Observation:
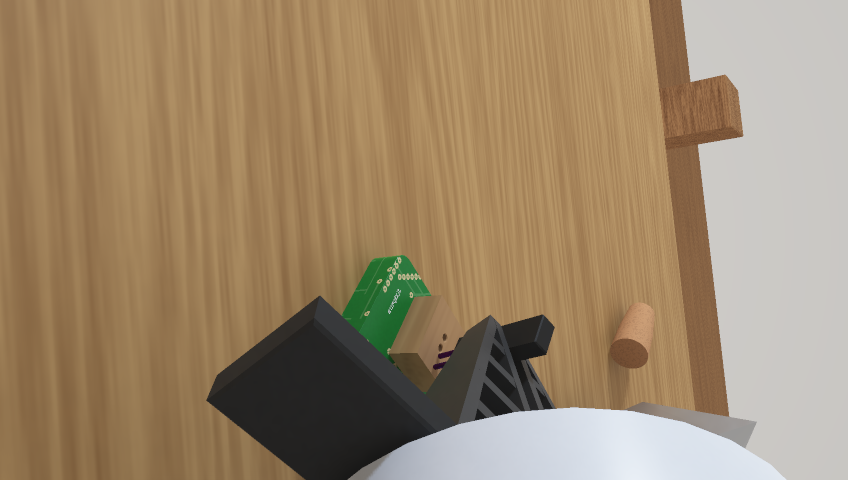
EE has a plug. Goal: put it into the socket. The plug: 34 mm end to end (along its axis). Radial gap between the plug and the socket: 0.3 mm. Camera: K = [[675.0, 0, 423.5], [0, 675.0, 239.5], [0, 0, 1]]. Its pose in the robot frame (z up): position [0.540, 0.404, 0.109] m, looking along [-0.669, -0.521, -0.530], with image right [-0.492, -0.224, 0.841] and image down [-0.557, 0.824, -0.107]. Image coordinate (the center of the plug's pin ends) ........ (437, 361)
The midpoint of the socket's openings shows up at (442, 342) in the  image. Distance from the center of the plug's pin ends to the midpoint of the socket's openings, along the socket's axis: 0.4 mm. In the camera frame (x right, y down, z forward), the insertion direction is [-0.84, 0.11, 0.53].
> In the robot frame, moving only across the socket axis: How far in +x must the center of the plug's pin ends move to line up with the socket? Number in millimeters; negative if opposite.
-1.1
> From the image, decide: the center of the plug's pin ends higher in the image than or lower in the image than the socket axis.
lower
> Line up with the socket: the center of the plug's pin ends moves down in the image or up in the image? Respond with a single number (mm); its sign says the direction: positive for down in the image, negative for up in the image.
-4.7
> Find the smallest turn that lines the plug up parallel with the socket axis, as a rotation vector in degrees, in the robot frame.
[-3, -17, 0]
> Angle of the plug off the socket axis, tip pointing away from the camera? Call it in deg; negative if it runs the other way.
14
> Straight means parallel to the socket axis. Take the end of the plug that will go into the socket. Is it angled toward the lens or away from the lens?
Away from the lens
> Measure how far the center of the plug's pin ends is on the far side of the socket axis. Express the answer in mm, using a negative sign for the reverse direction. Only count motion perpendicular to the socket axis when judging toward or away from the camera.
-3.6
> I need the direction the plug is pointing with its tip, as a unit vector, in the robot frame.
[-0.29, 0.04, -0.96]
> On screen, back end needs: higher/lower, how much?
Lower, 10°
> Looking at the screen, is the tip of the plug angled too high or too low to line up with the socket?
Too low
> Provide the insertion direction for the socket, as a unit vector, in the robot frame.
[0.00, 0.00, -1.00]
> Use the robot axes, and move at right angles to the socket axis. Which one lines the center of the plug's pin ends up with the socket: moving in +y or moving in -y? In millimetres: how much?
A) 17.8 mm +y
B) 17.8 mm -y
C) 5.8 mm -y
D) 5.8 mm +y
C
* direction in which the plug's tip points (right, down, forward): [-0.67, 0.30, 0.68]
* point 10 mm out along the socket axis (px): (476, 341)
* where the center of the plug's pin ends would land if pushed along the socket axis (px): (436, 361)
